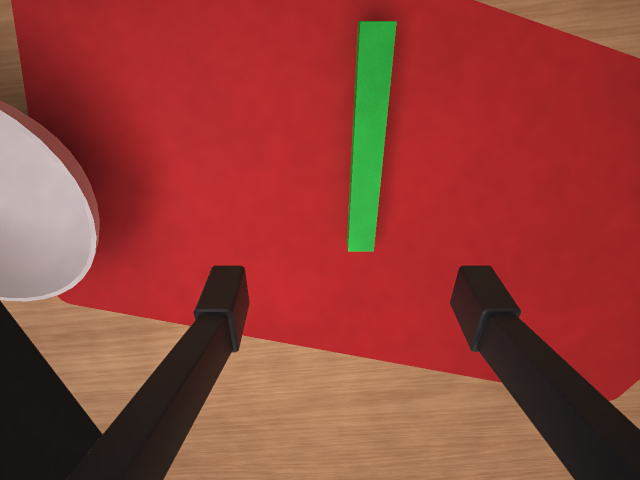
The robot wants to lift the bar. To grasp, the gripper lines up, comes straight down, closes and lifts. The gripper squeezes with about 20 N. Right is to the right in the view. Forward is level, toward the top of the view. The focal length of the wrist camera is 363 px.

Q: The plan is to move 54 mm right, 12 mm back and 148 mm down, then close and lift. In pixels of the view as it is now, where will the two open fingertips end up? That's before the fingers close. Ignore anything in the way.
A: [367, 154] and [461, 154]

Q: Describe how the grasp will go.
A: A finger hits the bar on the way in.
